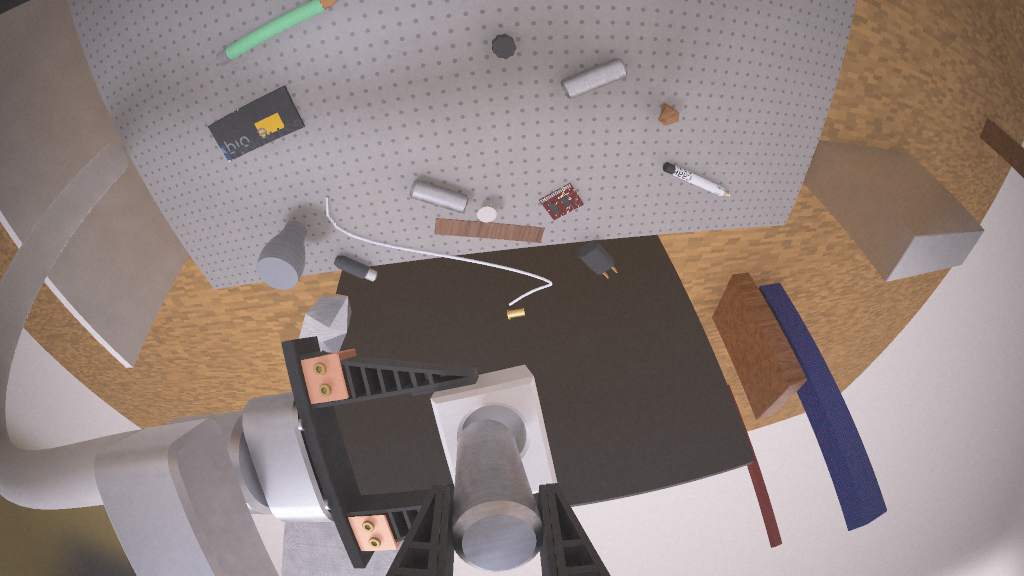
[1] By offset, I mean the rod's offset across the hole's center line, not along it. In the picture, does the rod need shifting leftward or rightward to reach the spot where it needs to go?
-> It needs shifting rightward.
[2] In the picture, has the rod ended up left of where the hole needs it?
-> Yes
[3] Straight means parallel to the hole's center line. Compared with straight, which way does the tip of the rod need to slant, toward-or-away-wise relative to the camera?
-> Away from the camera
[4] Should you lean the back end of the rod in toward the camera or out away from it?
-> toward
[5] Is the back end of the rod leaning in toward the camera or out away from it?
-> away
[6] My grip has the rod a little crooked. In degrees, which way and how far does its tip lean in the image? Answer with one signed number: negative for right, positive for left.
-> 2°
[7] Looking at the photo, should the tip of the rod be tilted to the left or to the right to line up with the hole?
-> To the right.
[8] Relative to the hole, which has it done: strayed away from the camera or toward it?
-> away
